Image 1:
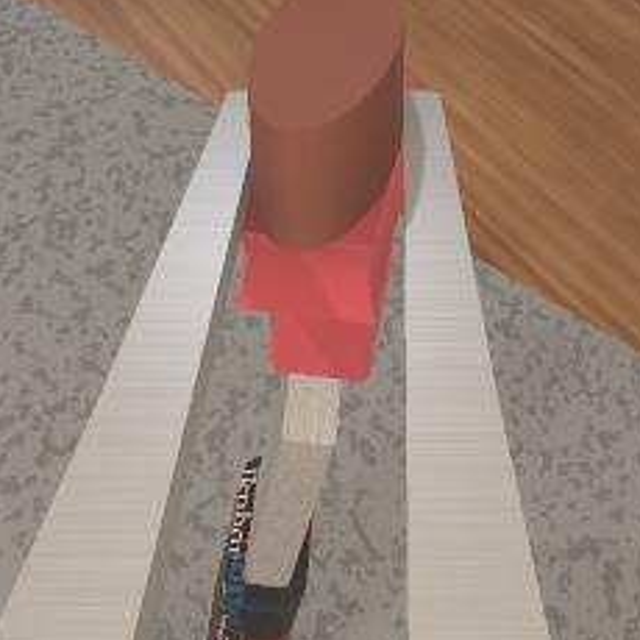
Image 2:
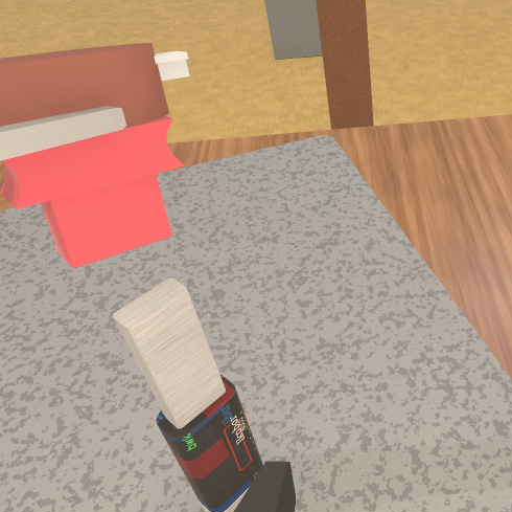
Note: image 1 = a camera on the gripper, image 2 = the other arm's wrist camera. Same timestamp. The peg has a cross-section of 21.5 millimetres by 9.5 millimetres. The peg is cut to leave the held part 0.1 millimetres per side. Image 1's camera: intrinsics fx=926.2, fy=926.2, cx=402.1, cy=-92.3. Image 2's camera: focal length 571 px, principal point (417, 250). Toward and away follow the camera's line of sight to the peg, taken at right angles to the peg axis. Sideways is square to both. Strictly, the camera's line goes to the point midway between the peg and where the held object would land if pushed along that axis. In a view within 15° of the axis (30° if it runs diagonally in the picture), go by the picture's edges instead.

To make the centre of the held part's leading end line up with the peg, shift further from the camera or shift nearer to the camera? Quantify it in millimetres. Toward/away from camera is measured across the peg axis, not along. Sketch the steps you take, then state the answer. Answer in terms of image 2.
Image 2: leading end at (117, 244), peg at (150, 301)
Image 1: leading end at (337, 309), peg at (314, 382)
Let g be the gap along the axis, d the offset away from image 2's camera, and s the offset to the right in image 2
s ≈ -1.8 mm
In image 2 it looks 18.5 mm out along the axis: 0.76 g + 0.65 d = 18.5
In image 1 it looks 0.4 mm across the axis (right is positive): -0.99 d + 0.14 s = 0.4
Solving: g = 24.9 mm, d = -0.7 mm
=> 0.7 mm further
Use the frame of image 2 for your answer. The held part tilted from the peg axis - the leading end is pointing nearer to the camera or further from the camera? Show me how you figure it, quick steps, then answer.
If it were straight, the held part would be seen about 55° from end-on
It's seen about 70° from end-on
Its rear end leans 70 - 55 = 15° further from the camera, so its leading end points nearer to the camera
=> nearer
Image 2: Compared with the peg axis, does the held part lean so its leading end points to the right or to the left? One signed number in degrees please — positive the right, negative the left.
-6
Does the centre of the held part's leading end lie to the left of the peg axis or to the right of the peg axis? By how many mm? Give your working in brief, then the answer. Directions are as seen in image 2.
Leading end at (117, 244), peg at (150, 301)
Gap along the axis ≈ 24.8 mm
Pushed straight on, it lands at (145, 305)
Its miss has a component of 6.5 px to the left
Scale that way ≈ 3.53 px/mm
Offset = 6.5 / 3.53 = 1.8 mm
=> 1.8 mm left
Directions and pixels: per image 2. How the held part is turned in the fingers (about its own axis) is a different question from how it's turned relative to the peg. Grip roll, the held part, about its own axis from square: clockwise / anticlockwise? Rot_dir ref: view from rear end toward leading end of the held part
clockwise
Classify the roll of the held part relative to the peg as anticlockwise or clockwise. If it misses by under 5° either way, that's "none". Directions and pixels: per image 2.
clockwise
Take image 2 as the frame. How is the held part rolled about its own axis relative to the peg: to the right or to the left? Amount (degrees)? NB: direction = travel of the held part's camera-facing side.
9° left
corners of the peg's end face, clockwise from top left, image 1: (295, 323), (344, 330), (336, 446), (280, 439)
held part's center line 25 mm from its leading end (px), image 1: (334, 185)
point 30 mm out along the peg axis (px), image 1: (344, 279)
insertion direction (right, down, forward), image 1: [-0.21, 0.82, 0.53]
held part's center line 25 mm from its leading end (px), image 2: (89, 159)
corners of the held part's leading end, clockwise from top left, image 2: (58, 253), (154, 223), (173, 236), (73, 269)
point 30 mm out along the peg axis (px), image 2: (116, 226)
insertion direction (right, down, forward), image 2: [0.01, 0.76, 0.65]
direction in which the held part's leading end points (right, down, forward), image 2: [0.06, 0.90, 0.43]
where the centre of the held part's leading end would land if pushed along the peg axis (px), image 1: (313, 392)
